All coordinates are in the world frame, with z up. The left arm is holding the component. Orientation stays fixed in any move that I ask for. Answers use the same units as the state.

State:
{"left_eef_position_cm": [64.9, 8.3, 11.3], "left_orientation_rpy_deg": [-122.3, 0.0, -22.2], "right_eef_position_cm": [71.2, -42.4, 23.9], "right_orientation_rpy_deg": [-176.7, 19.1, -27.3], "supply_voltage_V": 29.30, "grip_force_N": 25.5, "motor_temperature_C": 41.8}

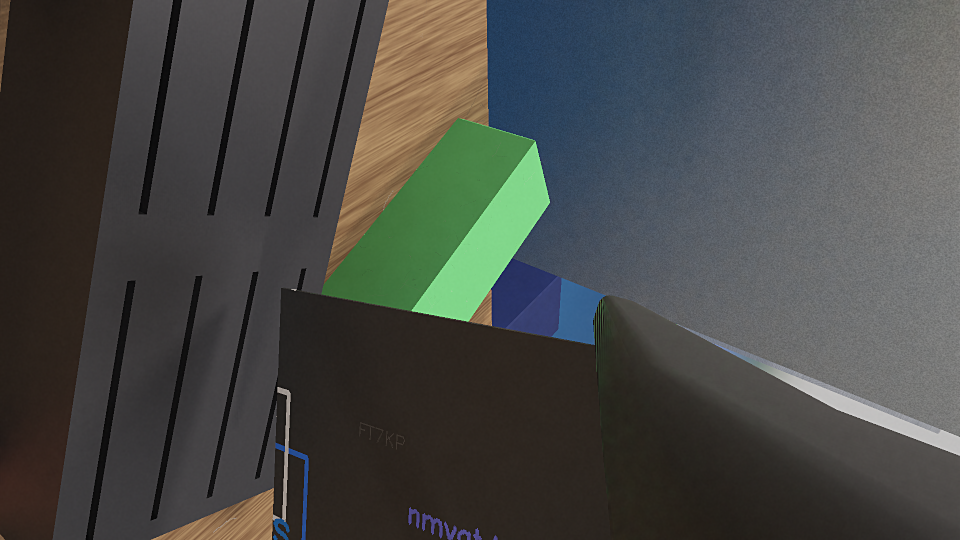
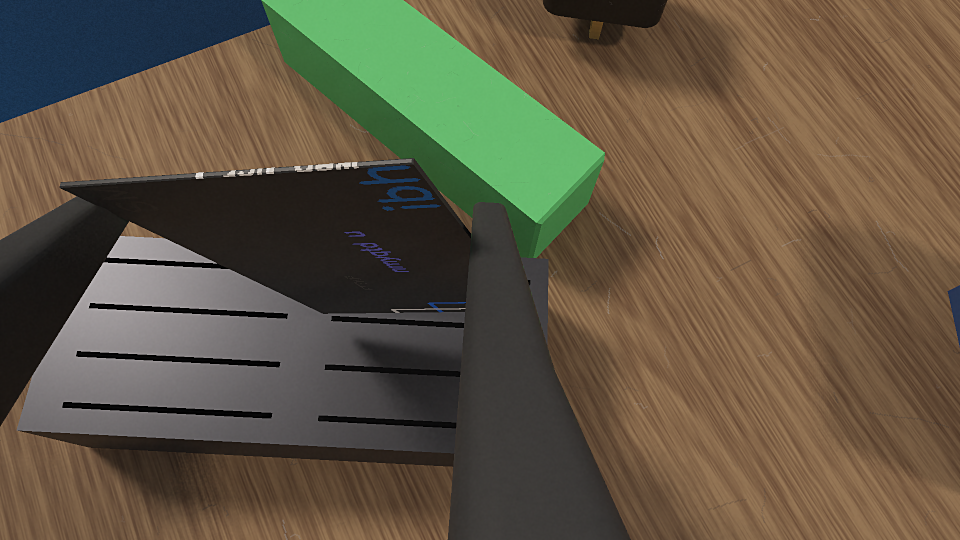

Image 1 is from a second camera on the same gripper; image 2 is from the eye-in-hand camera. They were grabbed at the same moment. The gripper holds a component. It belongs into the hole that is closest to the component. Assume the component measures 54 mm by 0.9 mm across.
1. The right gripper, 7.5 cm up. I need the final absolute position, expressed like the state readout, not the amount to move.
[71.2, -42.4, 31.4]
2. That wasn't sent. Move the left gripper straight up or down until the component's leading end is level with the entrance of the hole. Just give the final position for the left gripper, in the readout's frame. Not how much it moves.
[64.9, 8.3, 9.7]
